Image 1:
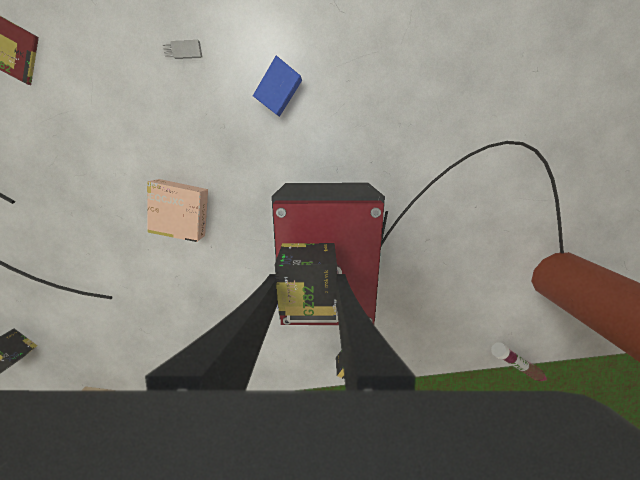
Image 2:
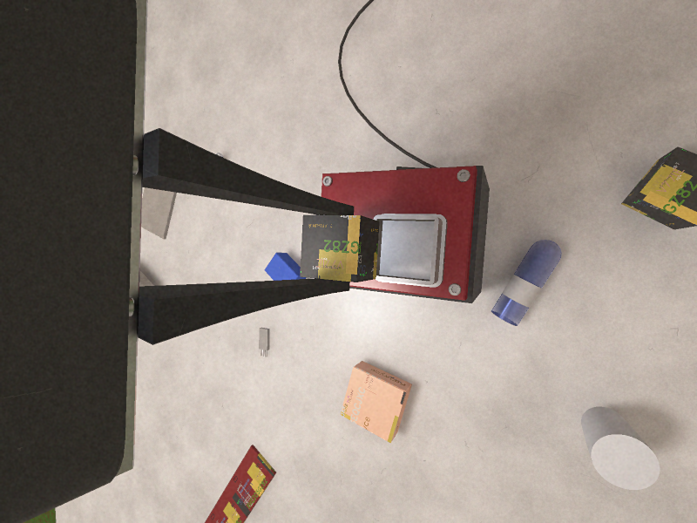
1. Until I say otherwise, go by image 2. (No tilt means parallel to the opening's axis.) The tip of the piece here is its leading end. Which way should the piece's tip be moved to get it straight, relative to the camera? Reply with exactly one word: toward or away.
toward
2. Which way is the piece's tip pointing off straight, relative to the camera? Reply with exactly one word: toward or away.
away
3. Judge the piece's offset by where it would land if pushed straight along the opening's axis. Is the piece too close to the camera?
No.
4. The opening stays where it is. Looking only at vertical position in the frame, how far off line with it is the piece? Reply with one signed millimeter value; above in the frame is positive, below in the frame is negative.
-2 mm
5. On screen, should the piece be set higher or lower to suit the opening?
higher
